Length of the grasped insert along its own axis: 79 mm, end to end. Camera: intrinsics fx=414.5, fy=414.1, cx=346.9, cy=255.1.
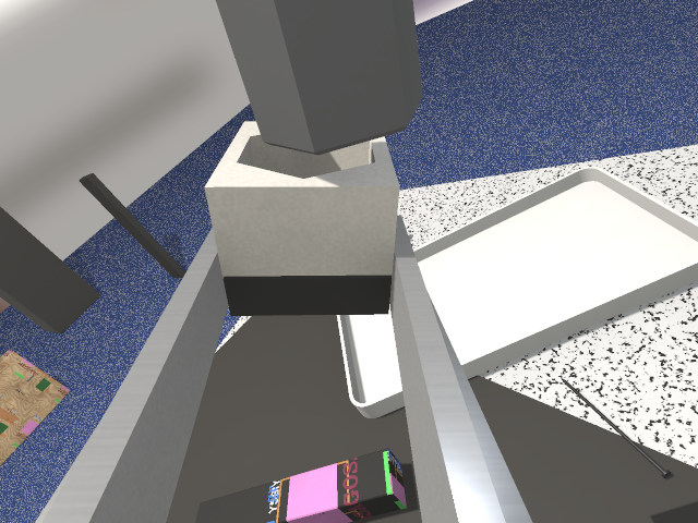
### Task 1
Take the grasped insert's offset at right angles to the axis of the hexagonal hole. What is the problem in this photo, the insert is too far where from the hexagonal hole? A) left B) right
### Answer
B
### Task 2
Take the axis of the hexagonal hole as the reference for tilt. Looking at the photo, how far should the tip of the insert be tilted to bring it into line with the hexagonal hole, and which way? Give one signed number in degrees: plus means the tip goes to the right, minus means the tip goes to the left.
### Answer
-12.5°
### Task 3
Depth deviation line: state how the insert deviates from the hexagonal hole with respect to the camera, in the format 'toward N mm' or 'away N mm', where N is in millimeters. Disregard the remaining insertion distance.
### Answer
toward 8 mm
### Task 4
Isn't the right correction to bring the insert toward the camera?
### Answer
No
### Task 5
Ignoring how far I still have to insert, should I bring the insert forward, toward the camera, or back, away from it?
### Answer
I should bring it back.
